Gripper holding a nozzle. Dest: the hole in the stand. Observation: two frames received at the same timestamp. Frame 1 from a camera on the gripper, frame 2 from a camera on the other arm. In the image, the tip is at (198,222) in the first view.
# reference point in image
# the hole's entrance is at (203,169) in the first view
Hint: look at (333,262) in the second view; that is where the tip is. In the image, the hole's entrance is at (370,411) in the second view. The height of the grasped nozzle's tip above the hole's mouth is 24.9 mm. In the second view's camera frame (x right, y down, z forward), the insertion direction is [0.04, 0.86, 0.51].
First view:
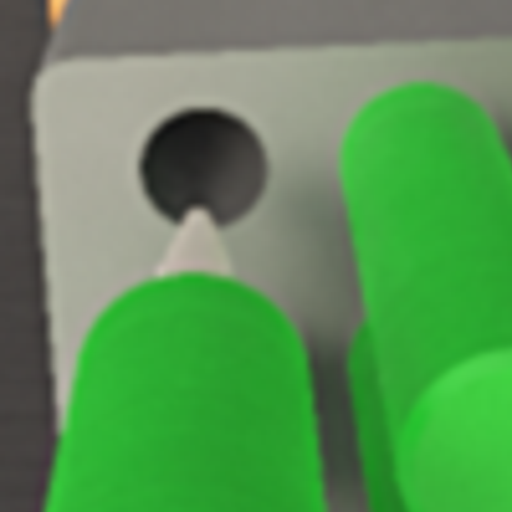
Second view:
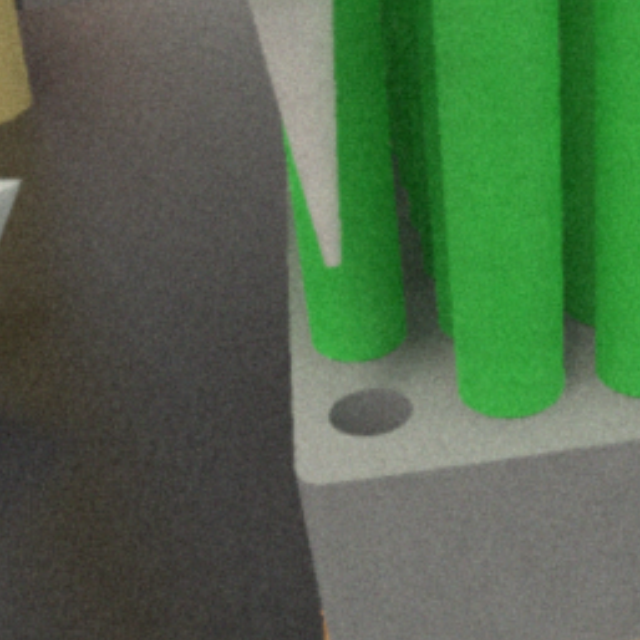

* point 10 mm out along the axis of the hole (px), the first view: (202,199)
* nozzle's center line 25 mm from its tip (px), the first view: (195,311)
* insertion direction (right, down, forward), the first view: [-0.08, -0.27, 0.96]
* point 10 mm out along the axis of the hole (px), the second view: (363,354)
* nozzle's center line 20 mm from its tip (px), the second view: (310,124)
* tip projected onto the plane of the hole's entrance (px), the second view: (353,414)
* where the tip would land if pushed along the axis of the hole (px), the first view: (201,143)
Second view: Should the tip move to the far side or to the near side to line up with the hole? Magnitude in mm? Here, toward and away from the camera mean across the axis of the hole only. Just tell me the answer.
0.1 mm to the far side
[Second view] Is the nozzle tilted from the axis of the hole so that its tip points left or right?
right
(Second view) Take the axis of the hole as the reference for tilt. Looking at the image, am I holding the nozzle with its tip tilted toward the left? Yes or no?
No
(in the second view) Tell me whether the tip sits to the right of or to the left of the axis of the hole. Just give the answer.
left
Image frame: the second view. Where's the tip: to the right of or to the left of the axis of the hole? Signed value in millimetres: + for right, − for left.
-2.6
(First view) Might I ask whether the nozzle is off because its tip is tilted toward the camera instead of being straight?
No
